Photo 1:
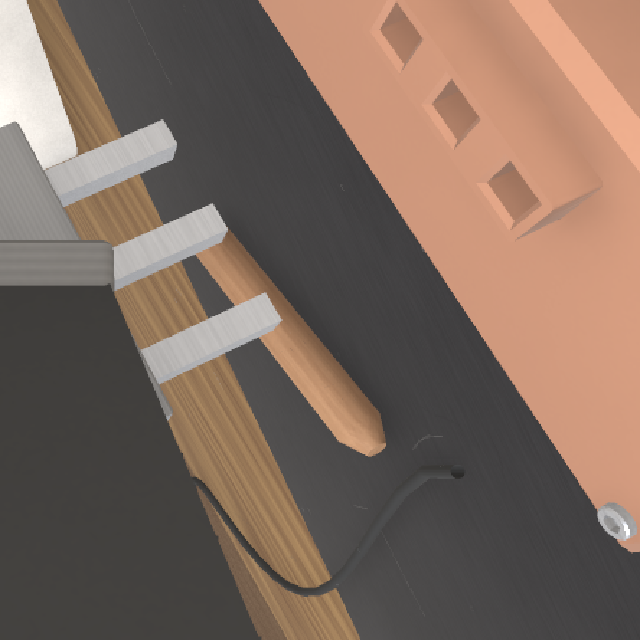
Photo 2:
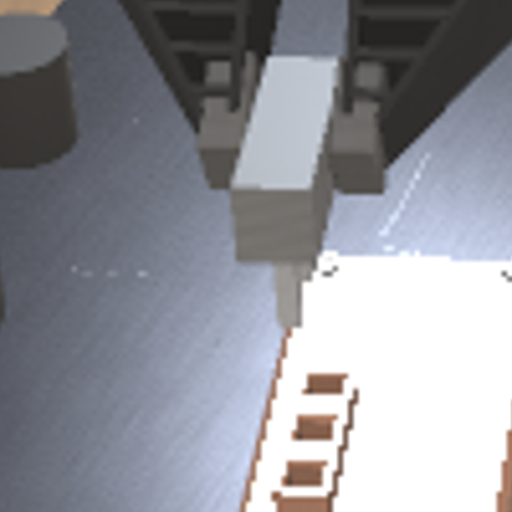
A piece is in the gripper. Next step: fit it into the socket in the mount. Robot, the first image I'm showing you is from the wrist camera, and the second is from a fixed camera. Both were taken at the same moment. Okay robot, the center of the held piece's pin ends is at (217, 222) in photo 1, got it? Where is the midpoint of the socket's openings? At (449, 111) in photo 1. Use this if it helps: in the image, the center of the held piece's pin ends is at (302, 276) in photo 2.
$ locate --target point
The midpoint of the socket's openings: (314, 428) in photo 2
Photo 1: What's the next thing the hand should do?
It's lined up and straight, so push it straight in.
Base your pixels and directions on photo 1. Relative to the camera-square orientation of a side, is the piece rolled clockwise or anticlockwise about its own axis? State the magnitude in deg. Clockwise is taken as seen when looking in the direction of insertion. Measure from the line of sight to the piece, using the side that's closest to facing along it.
anticlockwise, 18°
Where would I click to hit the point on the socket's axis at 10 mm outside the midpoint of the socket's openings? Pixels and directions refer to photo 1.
(379, 144)
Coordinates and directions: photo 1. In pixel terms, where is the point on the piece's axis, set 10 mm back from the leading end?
(140, 257)
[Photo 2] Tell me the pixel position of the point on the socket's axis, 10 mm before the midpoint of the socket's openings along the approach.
(310, 382)
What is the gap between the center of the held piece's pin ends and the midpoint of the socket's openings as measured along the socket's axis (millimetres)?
32 mm
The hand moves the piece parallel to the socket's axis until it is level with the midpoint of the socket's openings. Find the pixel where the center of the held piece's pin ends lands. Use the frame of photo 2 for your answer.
(315, 426)
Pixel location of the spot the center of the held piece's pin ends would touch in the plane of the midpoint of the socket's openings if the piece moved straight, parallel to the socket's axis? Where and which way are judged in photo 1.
(452, 114)
